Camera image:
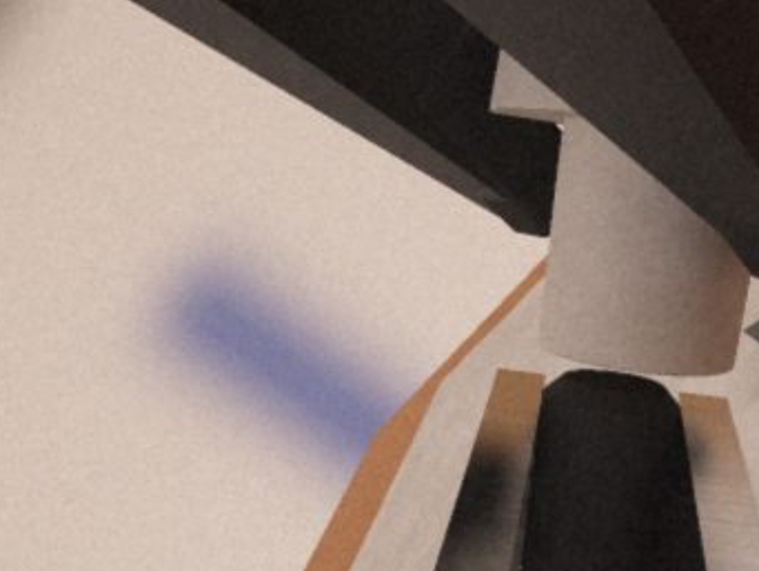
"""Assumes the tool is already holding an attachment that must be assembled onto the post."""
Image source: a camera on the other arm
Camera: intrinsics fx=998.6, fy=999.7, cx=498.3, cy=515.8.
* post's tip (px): (613, 380)
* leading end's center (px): (634, 355)
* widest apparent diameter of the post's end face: 103 px
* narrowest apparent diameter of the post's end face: 20 px
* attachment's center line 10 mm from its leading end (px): (649, 257)
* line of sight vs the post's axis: 79 degrees
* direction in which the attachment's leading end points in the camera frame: [-0.11, 0.94, 0.33]
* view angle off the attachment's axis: 81 degrees
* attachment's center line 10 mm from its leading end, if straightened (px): (649, 257)
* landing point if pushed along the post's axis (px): (630, 381)

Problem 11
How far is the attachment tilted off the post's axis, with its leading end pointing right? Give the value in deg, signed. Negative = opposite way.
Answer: 0

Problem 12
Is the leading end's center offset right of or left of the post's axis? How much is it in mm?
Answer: 1.8 mm right

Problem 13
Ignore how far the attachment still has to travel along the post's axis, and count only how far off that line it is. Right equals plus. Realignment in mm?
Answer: -1.8 mm

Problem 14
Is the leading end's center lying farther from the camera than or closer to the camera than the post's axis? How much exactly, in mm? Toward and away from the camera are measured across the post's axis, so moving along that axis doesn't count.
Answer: 0.7 mm farther
